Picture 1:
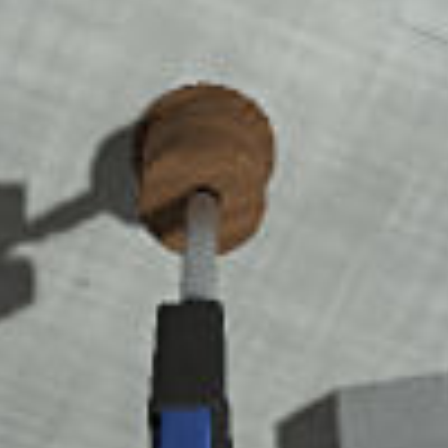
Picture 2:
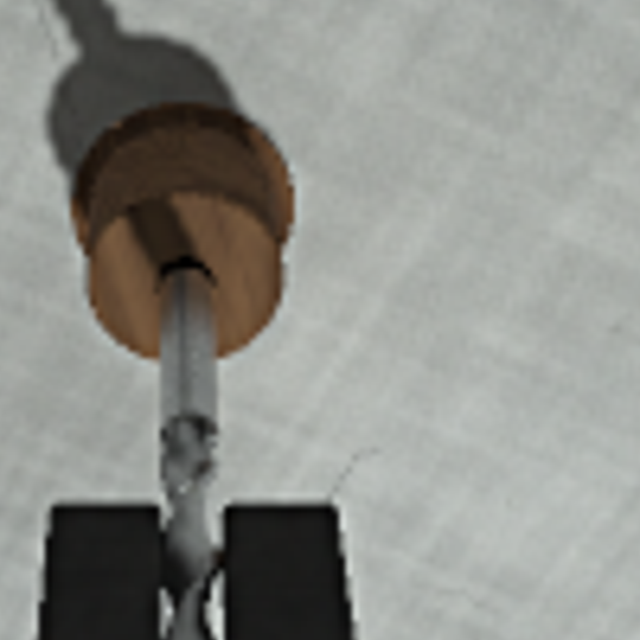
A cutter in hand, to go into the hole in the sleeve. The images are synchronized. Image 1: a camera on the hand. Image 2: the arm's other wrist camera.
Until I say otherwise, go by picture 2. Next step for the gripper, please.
It's lined up and straight, so guide it straight in.
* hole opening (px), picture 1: x=202, y=202
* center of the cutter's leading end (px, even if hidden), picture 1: x=201, y=205
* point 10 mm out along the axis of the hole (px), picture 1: x=200, y=238
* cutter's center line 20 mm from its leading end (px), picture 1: x=198, y=283
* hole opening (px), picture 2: x=184, y=282
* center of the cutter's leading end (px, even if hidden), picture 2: x=186, y=288
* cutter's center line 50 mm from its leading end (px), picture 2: x=194, y=625
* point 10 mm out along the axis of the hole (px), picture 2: x=186, y=335
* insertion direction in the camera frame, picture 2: [0.02, -0.53, 0.85]
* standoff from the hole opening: 1 mm
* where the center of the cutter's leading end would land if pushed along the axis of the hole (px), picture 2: x=186, y=282
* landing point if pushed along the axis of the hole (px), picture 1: x=202, y=201
